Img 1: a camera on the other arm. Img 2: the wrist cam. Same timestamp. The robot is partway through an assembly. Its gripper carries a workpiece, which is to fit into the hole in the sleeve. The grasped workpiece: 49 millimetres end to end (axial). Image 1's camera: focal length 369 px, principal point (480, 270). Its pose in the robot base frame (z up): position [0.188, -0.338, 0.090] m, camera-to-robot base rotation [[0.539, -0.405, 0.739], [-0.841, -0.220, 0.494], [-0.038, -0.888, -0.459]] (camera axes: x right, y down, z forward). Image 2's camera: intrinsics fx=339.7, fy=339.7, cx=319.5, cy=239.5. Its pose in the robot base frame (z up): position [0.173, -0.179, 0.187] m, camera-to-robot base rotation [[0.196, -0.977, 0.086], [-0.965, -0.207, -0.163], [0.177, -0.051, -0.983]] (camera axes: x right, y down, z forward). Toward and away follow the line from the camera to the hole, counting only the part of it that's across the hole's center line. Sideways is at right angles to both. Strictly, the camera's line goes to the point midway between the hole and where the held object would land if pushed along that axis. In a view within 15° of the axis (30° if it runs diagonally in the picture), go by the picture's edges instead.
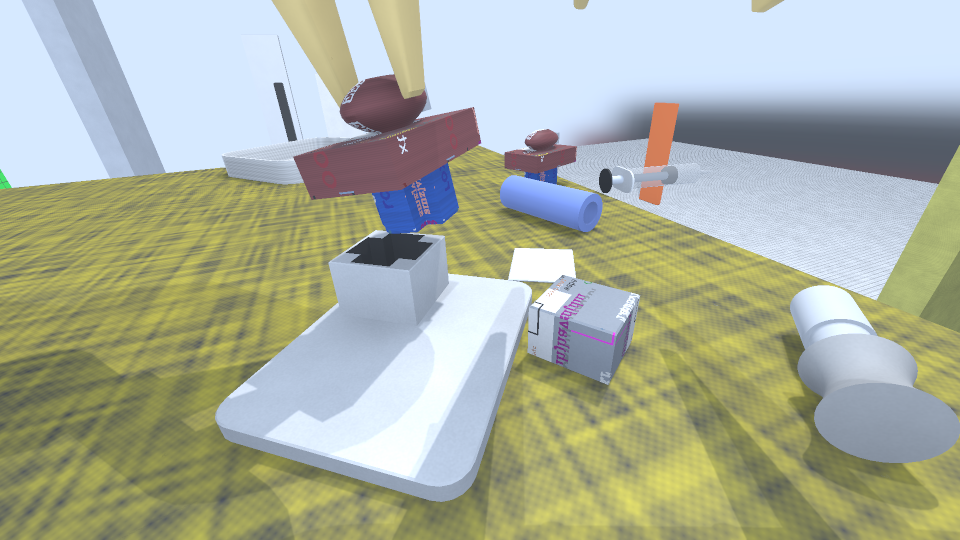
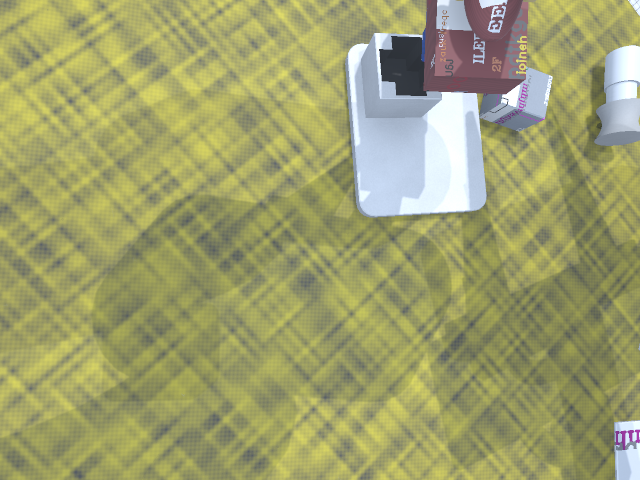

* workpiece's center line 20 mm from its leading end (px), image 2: (467, 22)
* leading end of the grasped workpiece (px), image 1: (421, 219)
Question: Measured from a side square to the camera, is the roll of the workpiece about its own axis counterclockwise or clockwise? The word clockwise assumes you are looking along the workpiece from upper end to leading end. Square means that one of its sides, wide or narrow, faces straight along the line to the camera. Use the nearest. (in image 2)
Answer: counterclockwise
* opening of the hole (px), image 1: (390, 247)
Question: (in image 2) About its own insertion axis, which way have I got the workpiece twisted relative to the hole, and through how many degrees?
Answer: Clockwise, through 6 degrees.
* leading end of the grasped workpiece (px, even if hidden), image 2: (449, 49)
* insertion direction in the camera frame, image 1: [0.04, 0.89, 0.46]
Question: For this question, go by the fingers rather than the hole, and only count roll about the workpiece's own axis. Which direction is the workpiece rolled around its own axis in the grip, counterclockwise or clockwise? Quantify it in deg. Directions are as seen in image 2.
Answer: 0 degrees
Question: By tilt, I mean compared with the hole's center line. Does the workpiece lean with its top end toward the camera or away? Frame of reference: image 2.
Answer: toward
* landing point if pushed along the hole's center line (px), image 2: (435, 64)
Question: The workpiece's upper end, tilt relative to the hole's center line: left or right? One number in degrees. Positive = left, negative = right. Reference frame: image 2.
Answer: 5
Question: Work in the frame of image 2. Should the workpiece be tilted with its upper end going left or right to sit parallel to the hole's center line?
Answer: right
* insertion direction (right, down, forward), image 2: [-0.18, 0.05, 0.98]
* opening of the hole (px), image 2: (409, 66)
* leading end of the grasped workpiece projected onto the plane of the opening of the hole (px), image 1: (425, 249)
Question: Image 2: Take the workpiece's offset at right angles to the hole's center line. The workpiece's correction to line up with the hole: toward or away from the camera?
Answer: Toward
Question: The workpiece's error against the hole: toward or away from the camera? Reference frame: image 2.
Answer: Away
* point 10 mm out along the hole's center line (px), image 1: (386, 224)
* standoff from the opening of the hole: 12.6 mm
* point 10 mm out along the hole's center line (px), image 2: (418, 54)
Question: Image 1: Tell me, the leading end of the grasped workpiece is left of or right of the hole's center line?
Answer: right
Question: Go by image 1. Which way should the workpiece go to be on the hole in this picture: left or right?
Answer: left
